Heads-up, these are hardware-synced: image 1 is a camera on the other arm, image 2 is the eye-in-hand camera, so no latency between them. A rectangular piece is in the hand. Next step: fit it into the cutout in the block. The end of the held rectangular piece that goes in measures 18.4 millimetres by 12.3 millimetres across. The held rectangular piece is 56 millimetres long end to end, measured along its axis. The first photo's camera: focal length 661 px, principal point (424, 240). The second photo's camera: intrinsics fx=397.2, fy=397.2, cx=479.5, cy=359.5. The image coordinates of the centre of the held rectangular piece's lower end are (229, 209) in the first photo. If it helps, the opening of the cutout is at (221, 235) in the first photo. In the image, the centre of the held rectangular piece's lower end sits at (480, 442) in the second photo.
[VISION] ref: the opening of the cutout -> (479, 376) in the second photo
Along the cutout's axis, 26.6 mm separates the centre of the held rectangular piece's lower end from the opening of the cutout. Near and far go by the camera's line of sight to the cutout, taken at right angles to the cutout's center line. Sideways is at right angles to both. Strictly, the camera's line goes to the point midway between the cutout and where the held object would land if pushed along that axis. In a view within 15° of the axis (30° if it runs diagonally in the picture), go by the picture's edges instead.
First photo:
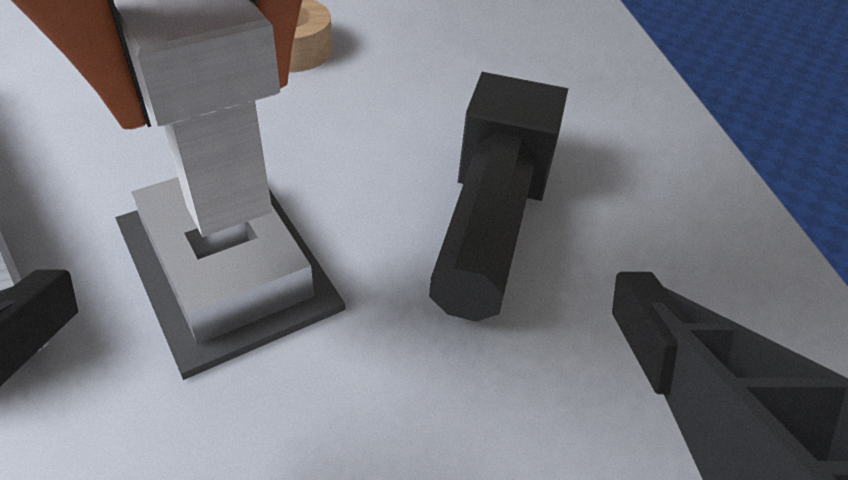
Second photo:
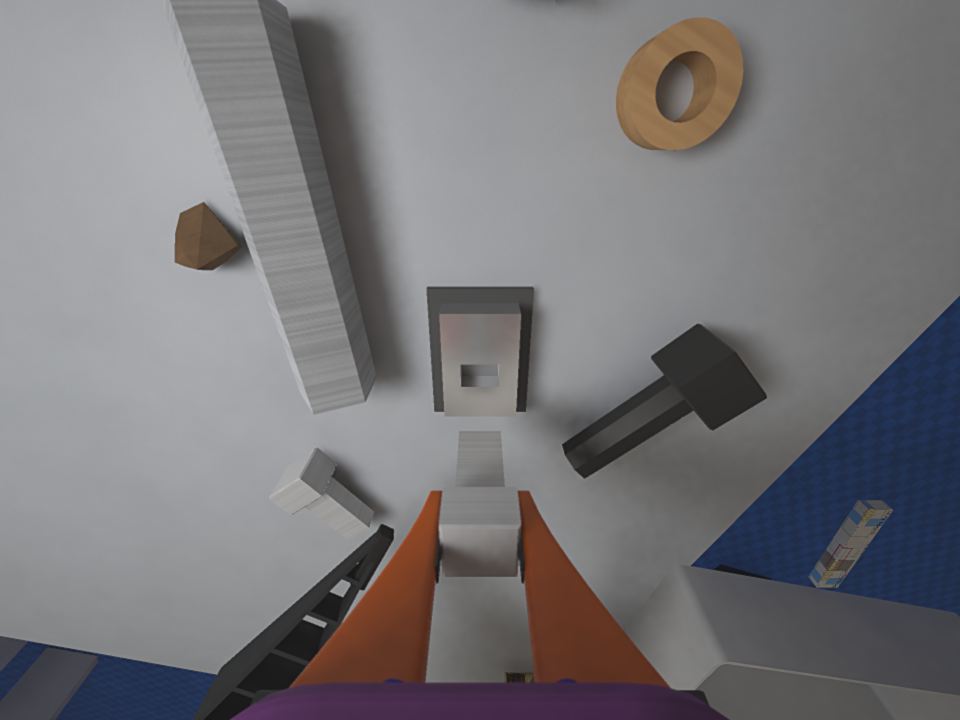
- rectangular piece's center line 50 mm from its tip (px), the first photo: (190, 32)
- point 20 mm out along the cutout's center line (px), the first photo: (209, 186)
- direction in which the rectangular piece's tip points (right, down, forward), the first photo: [-0.05, 0.69, 0.72]
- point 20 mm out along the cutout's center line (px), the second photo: (479, 398)
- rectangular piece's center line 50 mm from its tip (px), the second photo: (480, 538)
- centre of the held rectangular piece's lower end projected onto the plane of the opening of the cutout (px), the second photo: (480, 408)
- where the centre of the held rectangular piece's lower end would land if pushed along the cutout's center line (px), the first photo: (244, 276)
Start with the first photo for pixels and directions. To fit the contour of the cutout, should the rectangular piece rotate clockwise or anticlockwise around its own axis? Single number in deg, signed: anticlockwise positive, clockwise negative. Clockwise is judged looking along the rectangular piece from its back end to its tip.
0
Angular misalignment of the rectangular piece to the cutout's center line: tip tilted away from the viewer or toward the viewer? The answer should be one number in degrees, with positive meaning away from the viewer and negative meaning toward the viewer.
0
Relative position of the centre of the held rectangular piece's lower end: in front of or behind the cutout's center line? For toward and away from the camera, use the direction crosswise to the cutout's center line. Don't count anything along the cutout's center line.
in front
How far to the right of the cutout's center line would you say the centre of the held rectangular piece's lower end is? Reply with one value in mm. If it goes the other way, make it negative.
4
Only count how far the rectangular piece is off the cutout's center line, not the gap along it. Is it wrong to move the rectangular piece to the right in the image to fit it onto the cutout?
Yes
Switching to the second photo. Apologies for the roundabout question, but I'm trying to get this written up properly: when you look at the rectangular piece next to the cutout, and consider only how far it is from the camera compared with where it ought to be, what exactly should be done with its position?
Move it closer to the camera
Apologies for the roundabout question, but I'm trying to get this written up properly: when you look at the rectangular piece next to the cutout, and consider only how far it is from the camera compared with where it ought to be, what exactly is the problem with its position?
It's too far from the camera
